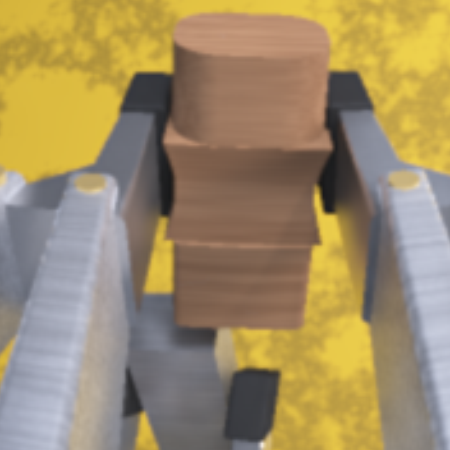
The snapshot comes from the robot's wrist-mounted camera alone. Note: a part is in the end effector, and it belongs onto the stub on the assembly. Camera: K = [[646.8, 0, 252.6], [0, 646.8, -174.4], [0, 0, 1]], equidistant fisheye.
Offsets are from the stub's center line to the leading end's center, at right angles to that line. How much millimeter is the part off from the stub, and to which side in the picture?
15.0 mm to the right
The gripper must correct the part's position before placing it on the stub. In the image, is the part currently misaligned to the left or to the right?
To the right
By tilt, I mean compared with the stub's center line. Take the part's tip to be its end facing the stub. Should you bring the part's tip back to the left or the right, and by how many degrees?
The right, 9°
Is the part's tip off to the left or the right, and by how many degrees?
The left, 9°
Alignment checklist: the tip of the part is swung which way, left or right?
left
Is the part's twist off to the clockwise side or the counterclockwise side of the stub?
counterclockwise
